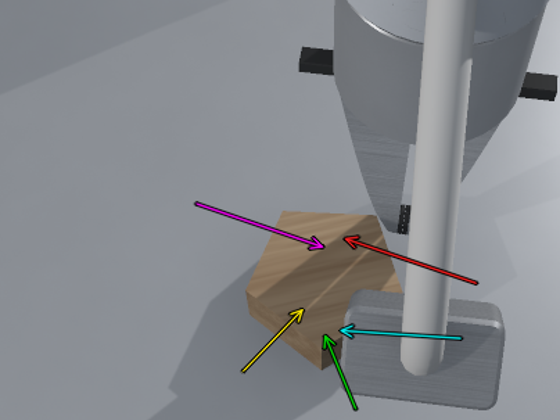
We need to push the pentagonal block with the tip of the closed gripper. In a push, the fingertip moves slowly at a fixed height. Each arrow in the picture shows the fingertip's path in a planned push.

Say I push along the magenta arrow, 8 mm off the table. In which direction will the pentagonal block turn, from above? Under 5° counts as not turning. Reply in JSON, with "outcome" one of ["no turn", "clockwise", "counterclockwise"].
{"outcome": "clockwise"}
